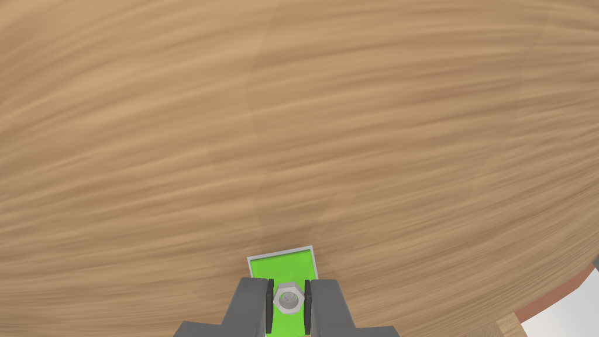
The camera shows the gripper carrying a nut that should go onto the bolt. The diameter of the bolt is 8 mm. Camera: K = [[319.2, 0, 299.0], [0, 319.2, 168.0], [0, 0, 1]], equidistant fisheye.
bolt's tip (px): (290, 307)
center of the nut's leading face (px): (288, 294)
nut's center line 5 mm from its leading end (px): (288, 298)
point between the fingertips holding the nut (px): (288, 297)
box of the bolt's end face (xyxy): [282, 300, 298, 314]
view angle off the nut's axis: 24°
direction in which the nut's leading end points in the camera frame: [-0.02, -0.02, 1.00]
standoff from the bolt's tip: 1.3 mm
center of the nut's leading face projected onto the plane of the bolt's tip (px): (288, 293)
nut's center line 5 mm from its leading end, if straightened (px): (289, 297)
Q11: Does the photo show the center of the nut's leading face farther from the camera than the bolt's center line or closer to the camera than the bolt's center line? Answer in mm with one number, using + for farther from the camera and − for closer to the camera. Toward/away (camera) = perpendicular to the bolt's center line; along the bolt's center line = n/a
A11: -7.3
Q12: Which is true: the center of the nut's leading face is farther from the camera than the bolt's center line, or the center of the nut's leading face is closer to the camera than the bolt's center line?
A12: closer
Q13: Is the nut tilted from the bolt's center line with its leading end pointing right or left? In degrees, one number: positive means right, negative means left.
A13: +4
